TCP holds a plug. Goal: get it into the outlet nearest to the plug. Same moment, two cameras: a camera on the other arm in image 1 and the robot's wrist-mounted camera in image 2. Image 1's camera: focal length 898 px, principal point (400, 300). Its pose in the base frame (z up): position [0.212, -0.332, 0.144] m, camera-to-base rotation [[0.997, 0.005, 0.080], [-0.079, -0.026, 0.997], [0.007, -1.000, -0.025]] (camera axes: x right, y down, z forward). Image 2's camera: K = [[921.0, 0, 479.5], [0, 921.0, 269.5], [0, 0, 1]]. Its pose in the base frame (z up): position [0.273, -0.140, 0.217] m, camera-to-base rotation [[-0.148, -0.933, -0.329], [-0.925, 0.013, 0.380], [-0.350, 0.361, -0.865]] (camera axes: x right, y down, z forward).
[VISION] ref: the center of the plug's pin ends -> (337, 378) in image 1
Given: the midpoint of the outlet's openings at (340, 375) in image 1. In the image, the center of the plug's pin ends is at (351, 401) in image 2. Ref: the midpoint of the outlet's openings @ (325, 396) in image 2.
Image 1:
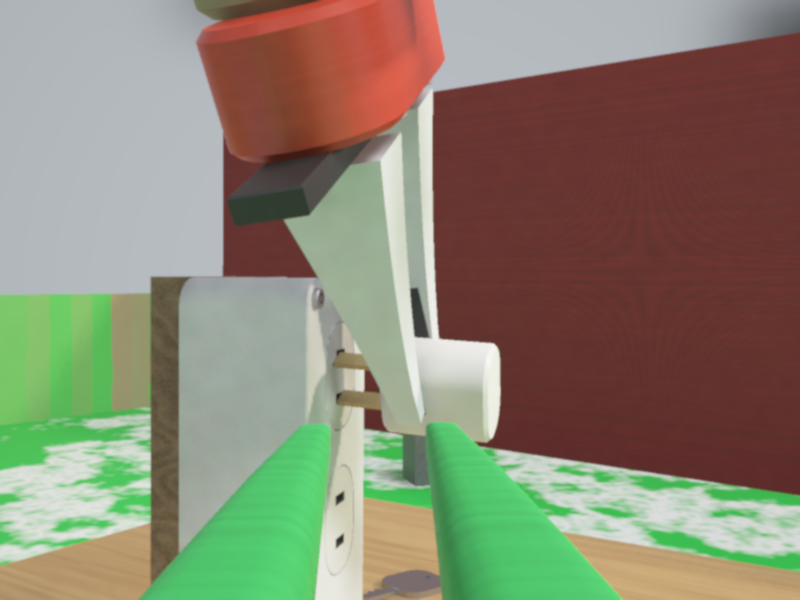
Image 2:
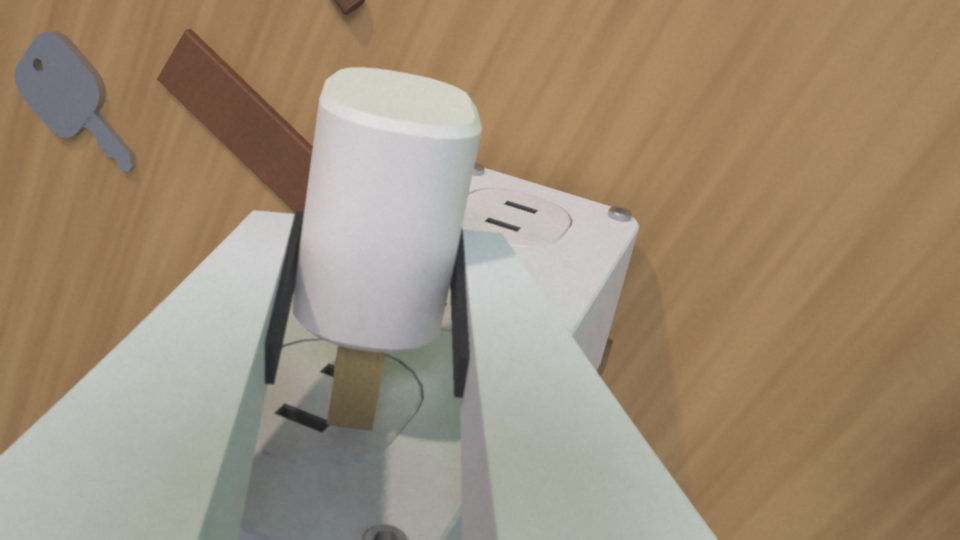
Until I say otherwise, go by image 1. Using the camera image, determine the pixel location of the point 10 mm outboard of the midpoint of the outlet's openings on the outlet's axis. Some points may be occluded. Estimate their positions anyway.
(373, 377)
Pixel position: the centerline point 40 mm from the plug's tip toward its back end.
(473, 391)
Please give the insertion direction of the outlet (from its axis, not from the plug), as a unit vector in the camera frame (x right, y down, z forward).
[-0.96, -0.01, 0.27]
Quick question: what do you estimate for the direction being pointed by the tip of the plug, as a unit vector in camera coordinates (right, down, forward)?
[-0.96, -0.07, 0.27]
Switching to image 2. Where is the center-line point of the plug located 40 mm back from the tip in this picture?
(396, 138)
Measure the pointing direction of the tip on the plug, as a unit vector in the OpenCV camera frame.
[-0.20, 0.90, 0.39]
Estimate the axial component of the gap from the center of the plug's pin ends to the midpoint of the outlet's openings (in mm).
0.5 mm
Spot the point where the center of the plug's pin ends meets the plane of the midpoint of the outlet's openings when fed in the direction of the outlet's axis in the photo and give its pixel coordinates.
(351, 404)
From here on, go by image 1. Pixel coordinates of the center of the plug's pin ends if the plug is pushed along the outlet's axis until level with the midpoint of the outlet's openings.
(336, 378)
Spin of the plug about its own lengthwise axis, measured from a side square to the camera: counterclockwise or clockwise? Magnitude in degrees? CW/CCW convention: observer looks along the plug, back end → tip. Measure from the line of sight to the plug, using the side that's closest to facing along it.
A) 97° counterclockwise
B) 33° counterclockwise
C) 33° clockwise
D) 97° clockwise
B
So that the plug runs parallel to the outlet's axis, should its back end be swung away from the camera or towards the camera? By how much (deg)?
0°
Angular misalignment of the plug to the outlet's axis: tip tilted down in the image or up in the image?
up
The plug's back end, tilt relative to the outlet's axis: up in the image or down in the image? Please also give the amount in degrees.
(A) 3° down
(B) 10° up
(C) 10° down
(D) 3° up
A
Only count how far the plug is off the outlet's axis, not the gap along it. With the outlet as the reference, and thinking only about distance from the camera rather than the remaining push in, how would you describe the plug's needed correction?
Further from the camera
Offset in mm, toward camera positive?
4.0 mm
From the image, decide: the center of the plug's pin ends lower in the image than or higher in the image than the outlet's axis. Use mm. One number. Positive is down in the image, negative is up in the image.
+0.9
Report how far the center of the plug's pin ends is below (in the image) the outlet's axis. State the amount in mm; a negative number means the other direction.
+0.9
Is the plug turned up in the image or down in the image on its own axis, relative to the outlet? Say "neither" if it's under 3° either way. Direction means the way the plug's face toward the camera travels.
down
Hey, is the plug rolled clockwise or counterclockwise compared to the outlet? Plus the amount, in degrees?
counterclockwise, 25°
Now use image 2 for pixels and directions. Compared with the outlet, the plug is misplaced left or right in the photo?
Right
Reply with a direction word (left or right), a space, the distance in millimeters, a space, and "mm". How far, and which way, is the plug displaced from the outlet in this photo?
right 3.8 mm
